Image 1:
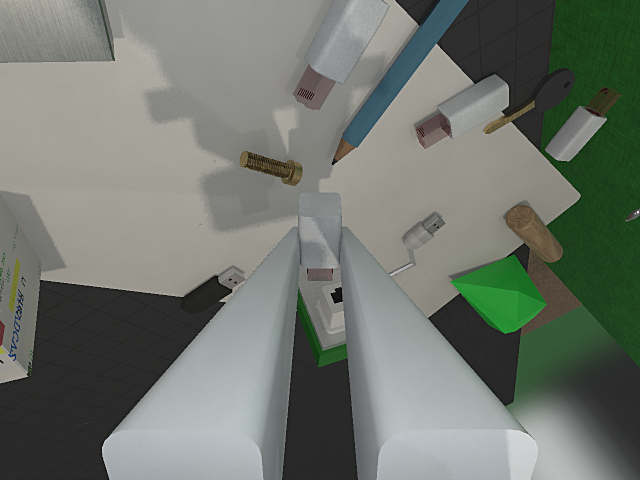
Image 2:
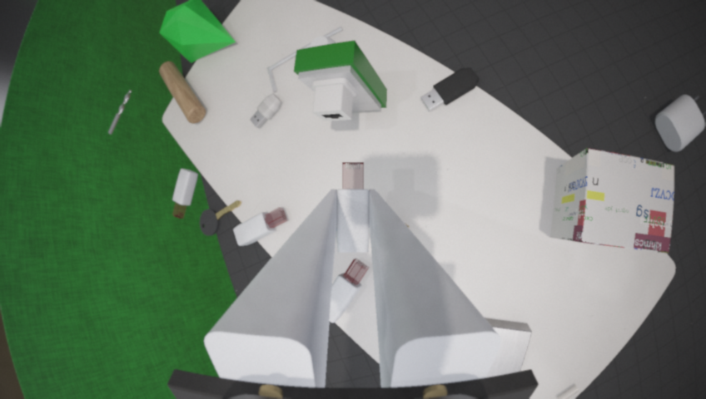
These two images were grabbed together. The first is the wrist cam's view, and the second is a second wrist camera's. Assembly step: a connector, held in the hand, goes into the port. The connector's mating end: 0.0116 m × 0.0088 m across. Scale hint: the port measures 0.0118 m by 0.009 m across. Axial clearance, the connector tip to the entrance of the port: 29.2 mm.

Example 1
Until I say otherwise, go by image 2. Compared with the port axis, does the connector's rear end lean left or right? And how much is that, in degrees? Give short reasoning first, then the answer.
Tip at [353, 163]
30 mm back along its center line: [353, 218]
If it were straight, that would be at [349, 217]
The difference has a component of 3.3 px right
At about 1.85 px/mm, that's 3.3 / 1.85 = 1.8 mm
Its rear end leans asin(1.8 / 30) = 3° that way, so its tip points left
Answer: Right, 3°

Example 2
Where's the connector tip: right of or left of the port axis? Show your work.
Tip at [353, 163], port at [332, 115]
Gap along the axis ≈ 29.2 mm
Pushed straight in, it lands at [356, 112]
Its miss has a component of 23.6 px right
Scale that way ≈ 1.73 px/mm
Offset = 23.6 / 1.73 = 13.6 mm
Answer: Right

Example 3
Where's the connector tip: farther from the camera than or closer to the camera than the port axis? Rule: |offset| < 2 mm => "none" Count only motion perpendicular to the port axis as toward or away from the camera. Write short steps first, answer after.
Image 2: tip at [353, 163], port at [332, 115]
Image 1: tip at [319, 275], port at [342, 295]
Let g be the gap along the axis, d the offset away from image 2's camera, and s the offset to the right in image 2
s ≈ 13.6 mm
In image 2 it looks 24.9 mm out along the axis: 0.95 g + 0.31 d - 0.01 s = 24.9
In image 1 it looks 7.2 mm out along the axis: 0.55 g + 0.82 d - 0.12 s = 7.2
Solving: g = 29.2 mm, d = -8.8 mm
Answer: Closer

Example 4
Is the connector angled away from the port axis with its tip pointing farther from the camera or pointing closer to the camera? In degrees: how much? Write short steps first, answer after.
If it were straight, the connector would be seen about 80° from end-on
It's seen about 79° from end-on
Its rear end leans 80 - 79 = 1° closer to the camera, so its tip points farther from the camera
Answer: Farther, 1°

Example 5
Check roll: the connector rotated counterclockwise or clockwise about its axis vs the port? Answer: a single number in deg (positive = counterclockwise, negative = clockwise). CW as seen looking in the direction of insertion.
-20
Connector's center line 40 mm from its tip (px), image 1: [319, 218]
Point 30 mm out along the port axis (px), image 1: [348, 262]
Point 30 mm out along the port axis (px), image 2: [328, 165]
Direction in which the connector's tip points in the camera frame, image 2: [0.00, -1.00, 0.08]
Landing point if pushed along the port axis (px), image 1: [316, 307]
